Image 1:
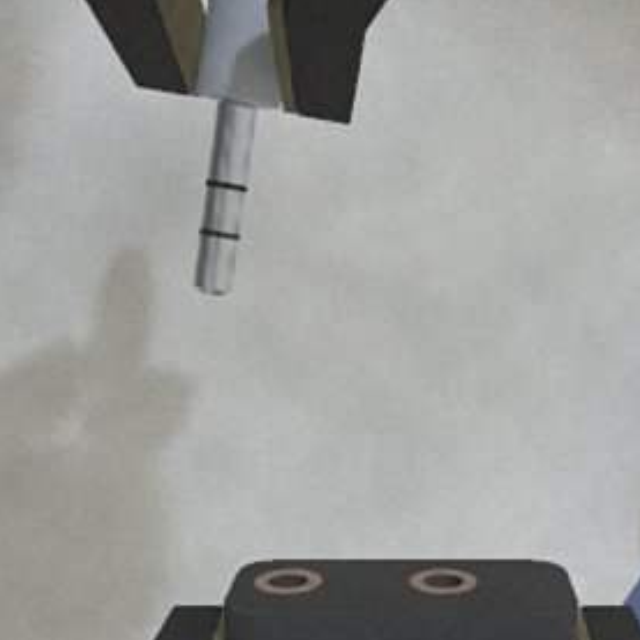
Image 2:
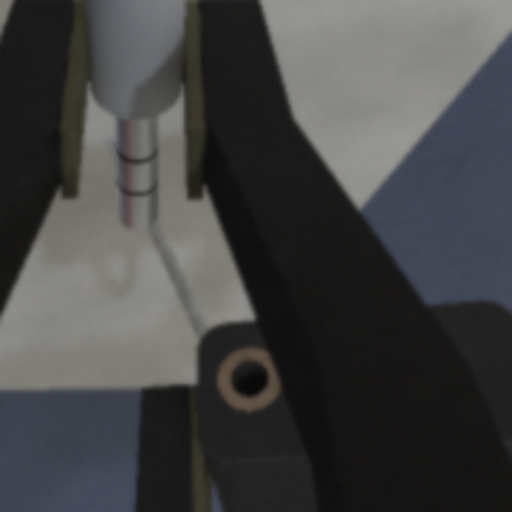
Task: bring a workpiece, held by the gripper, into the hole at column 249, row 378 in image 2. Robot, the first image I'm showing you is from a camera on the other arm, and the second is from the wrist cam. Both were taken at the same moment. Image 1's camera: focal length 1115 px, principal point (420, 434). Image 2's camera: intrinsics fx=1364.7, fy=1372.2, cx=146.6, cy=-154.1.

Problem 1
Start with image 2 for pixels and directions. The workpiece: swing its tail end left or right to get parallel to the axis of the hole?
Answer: left
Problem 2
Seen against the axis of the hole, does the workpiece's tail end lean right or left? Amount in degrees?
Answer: right, 10°
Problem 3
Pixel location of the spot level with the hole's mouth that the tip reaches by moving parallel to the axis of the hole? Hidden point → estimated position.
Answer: (185, 369)
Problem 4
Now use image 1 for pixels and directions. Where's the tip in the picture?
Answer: (211, 293)
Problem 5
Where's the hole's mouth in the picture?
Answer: (288, 581)
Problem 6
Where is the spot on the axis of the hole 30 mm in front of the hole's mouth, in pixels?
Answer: (283, 404)
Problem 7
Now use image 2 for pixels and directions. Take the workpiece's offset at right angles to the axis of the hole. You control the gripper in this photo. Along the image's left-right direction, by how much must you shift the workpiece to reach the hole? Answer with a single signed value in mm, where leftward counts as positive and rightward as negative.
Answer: -10 mm
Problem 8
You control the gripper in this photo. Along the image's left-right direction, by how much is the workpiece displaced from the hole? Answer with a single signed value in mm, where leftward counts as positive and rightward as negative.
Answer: +10 mm
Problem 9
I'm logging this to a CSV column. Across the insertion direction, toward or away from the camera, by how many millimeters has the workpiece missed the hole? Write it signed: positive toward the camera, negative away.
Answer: -5
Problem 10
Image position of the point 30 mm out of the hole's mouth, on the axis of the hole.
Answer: (226, 286)
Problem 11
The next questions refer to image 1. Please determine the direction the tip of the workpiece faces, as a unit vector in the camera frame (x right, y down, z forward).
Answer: [-0.17, 0.97, 0.17]
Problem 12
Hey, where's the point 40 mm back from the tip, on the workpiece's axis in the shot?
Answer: (247, 34)
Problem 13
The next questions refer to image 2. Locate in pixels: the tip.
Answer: (137, 216)
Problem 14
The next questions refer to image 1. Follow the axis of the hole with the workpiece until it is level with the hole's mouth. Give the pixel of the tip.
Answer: (223, 575)
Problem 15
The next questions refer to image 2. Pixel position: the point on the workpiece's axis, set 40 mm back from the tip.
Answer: (135, 33)
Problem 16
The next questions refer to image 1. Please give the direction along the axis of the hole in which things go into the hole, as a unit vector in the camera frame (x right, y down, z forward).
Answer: [0.00, 0.97, 0.22]
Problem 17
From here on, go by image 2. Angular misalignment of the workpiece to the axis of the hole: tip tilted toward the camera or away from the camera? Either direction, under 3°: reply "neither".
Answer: neither
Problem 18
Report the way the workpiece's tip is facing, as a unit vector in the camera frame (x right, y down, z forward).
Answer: [0.00, 0.78, 0.62]
